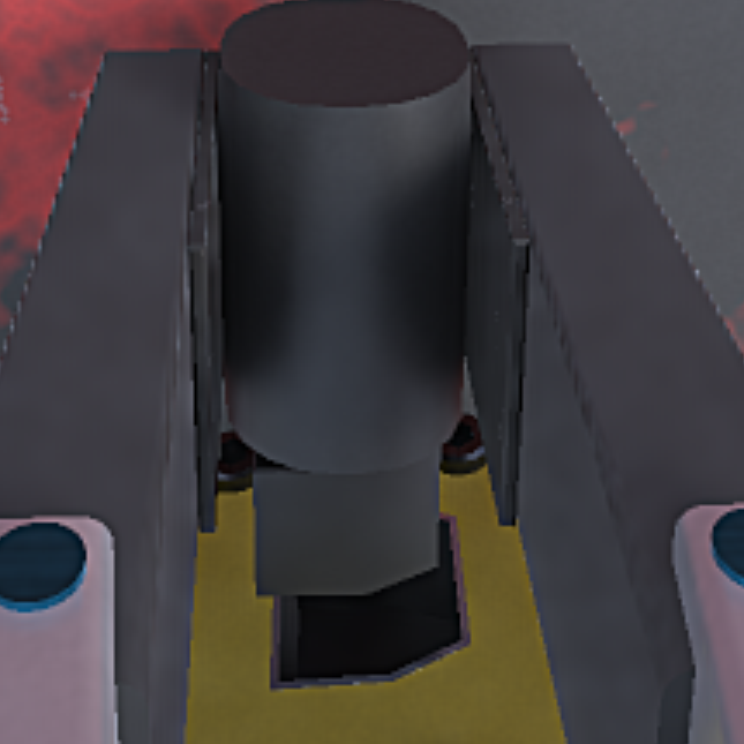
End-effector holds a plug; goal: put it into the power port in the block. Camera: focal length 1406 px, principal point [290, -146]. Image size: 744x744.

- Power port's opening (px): [367, 584]
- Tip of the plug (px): [342, 514]
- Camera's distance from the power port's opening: 14.0 cm
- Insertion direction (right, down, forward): [0.12, 0.93, 0.34]
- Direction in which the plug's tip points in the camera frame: [0.01, 0.95, 0.31]
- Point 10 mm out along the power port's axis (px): [356, 496]
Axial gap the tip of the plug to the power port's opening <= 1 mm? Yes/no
No
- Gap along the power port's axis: 8 mm
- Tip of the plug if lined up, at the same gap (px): [358, 513]
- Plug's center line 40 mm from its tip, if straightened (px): [288, 110]
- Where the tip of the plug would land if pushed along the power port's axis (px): [352, 585]
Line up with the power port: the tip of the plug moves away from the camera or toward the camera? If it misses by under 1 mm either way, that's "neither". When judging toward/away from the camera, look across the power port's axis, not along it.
neither
